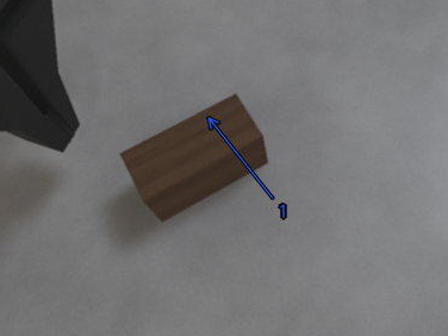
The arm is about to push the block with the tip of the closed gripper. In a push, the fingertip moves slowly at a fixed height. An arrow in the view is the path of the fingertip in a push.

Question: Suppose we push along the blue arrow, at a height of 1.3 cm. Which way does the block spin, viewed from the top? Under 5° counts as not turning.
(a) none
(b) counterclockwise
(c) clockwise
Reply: b
